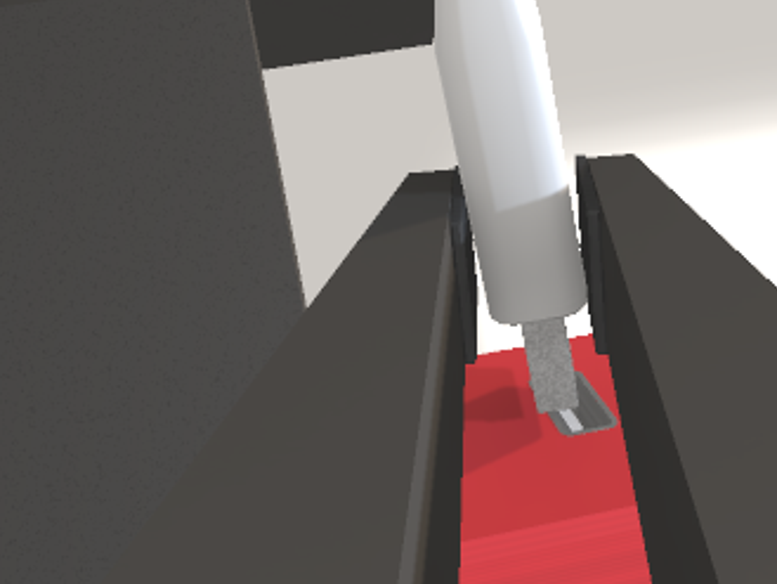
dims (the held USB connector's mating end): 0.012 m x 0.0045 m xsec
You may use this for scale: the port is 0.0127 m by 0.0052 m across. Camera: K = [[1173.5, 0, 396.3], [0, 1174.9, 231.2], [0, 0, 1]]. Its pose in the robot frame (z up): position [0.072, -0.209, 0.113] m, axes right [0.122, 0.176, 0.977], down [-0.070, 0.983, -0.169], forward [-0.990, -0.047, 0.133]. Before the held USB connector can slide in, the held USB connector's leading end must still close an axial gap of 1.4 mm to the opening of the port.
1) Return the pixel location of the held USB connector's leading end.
x=555, y=384
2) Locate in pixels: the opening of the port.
x=571, y=401
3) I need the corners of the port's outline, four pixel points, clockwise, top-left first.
x=532, y=380, x=575, y=372, x=614, y=424, x=567, y=433
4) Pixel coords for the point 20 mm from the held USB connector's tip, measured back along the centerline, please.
x=524, y=221
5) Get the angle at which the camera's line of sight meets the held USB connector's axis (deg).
60
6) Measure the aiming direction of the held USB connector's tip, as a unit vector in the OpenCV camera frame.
[0.21, 0.91, 0.36]
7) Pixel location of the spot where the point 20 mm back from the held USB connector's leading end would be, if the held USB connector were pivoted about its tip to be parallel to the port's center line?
x=542, y=217
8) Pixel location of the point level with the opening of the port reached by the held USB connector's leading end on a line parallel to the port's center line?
x=556, y=395
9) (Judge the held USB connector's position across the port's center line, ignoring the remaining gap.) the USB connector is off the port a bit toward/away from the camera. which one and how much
away, 1.6 mm
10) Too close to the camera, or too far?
Too far.
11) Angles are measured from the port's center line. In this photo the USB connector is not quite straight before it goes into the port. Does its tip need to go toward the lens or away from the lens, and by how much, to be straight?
Toward the lens, 2°
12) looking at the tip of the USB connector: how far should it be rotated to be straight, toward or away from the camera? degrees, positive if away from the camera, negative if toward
-2°
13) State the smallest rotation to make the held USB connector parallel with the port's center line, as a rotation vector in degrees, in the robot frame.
[-5, -2, 0]
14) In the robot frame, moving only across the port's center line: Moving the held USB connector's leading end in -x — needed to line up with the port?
no
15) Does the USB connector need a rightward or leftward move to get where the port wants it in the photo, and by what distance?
Rightward, 1.6 mm
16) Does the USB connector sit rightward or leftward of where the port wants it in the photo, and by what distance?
Leftward, 1.6 mm
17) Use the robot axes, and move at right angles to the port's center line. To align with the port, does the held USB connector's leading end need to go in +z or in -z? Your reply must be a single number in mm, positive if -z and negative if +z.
-1.1
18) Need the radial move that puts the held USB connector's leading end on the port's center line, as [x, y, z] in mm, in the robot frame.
[1.8, 0.8, 1.1]
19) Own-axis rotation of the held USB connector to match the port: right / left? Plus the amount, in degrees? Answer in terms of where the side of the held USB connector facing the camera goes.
15° right
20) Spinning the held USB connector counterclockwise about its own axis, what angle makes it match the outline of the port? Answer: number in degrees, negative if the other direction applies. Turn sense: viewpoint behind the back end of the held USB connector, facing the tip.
15
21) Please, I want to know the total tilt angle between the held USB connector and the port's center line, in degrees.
6
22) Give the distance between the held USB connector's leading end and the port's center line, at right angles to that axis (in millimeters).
2.3
